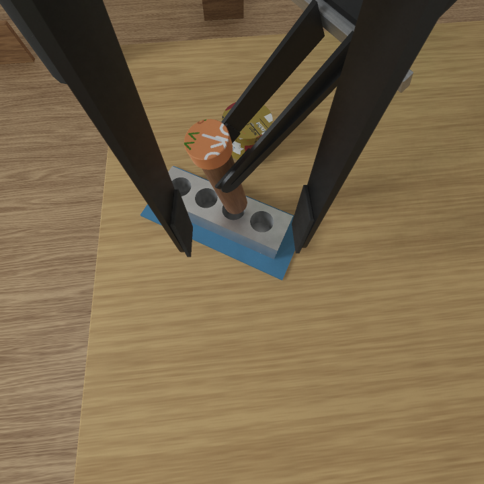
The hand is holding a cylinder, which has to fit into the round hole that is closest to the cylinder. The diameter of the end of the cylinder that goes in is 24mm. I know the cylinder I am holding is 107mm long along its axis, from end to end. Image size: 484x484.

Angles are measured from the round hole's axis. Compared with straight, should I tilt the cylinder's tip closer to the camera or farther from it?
Closer to the camera.
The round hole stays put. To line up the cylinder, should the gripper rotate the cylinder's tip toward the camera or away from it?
Rotate the tip 6° toward the camera.
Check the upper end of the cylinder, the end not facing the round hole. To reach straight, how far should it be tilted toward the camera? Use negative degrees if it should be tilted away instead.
-6°
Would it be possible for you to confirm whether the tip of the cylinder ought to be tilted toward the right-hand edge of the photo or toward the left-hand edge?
It ought to be tilted toward the left-hand edge.
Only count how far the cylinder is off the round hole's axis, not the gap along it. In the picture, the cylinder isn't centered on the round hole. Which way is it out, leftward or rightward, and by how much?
Rightward, 2.9 mm
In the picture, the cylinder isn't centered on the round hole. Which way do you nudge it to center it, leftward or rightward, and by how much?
Leftward, 2.9 mm
